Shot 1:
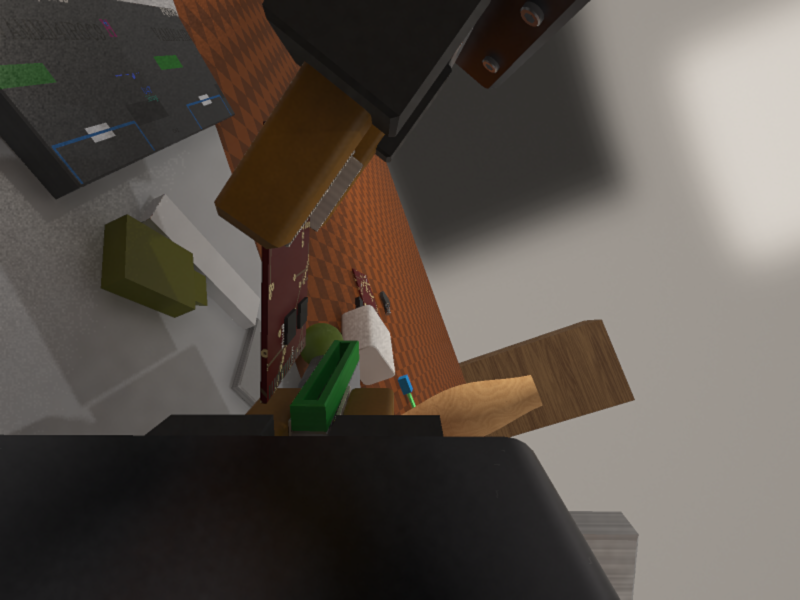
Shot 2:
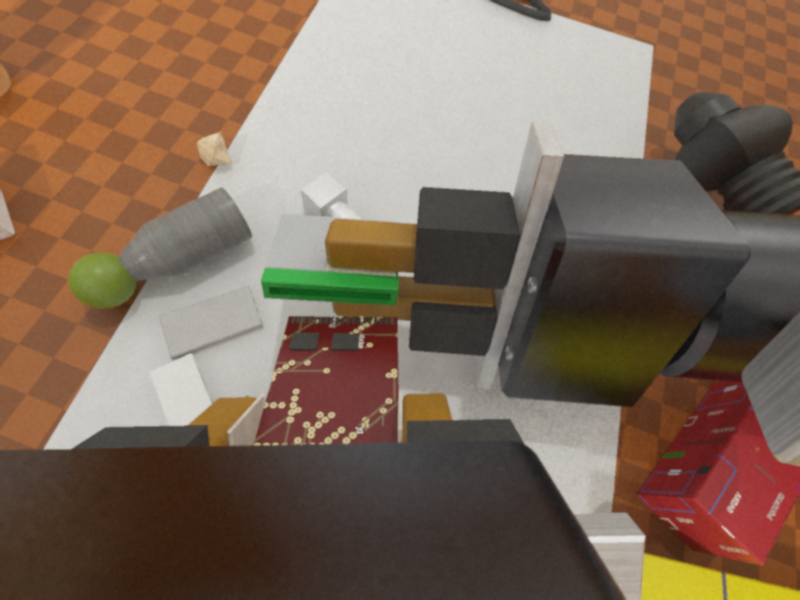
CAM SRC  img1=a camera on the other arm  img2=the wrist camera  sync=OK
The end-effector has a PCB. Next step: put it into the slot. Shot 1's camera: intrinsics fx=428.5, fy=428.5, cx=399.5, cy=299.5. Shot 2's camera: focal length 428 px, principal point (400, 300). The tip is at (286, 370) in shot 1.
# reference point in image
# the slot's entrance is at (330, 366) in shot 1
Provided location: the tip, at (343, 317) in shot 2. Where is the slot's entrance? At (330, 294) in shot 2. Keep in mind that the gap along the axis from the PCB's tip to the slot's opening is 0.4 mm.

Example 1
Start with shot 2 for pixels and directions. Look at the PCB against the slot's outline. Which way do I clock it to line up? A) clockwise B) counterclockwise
A
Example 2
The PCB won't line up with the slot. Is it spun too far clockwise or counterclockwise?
It's spun 3° too far counterclockwise.
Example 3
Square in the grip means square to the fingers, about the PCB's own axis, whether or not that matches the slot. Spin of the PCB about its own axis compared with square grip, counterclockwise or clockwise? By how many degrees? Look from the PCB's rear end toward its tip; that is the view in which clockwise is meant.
Clockwise, 3°
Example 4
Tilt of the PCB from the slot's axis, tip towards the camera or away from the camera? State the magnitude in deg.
Away, 5°
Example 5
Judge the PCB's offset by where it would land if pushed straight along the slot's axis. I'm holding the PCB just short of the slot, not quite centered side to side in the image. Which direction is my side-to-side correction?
Leftward.
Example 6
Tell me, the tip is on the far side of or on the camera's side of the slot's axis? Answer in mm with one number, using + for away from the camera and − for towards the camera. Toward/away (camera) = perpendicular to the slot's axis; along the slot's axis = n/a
11.0
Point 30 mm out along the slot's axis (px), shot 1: (325, 264)
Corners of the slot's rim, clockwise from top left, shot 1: (339, 342), (350, 342), (318, 400), (302, 399)
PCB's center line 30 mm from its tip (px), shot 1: (289, 265)
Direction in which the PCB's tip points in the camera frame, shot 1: [-0.09, 0.97, 0.24]
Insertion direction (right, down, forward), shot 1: [0.01, 0.97, 0.24]
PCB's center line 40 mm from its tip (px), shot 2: (332, 408)
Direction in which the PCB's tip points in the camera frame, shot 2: [-0.01, -0.64, 0.76]
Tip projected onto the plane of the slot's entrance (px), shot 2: (343, 316)
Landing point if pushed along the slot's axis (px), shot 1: (286, 371)
